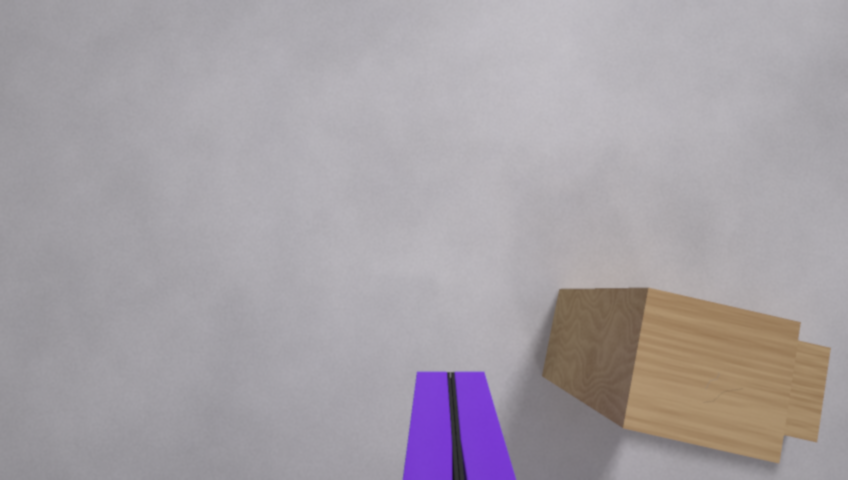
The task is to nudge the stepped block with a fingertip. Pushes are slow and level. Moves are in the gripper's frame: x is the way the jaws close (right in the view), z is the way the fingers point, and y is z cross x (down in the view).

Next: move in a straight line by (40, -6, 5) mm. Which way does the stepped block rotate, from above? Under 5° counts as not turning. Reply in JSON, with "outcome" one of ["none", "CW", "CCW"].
{"outcome": "none"}

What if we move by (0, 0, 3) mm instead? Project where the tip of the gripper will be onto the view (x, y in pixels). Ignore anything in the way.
(448, 384)

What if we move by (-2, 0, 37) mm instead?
(436, 298)

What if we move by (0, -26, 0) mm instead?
(454, 312)

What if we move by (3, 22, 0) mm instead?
(454, 452)
